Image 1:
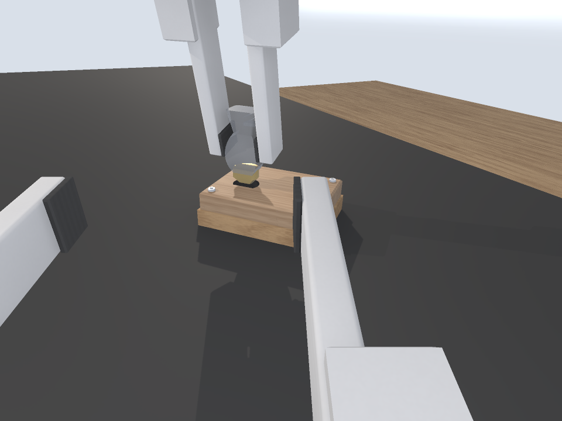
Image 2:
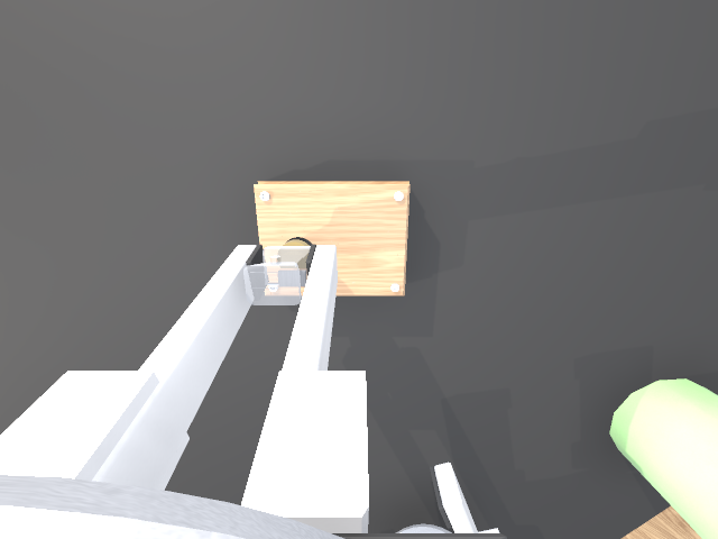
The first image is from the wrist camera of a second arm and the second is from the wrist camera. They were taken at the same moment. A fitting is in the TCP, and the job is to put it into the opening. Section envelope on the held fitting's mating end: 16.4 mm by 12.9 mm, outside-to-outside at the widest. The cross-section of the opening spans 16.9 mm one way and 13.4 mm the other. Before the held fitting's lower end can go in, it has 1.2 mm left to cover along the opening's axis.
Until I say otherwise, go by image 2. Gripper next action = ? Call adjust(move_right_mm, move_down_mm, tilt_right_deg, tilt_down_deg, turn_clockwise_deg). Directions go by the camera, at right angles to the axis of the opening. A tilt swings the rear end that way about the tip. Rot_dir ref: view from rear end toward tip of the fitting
adjust(0.1, 0.0, 0, 0, 0)
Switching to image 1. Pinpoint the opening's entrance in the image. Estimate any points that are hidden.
(246, 183)
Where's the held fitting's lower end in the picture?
(246, 181)
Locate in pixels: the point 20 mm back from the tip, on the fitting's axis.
(245, 151)
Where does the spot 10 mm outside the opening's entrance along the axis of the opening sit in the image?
(246, 168)
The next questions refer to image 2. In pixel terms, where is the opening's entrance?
(299, 253)
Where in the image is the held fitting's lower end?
(298, 254)
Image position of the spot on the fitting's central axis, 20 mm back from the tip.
(289, 265)
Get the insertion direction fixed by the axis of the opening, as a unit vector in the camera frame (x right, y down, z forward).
[0.00, -0.29, 0.96]
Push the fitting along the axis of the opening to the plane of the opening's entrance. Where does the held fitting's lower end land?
(299, 253)
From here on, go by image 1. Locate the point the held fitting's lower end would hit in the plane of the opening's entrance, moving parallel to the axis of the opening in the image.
(246, 183)
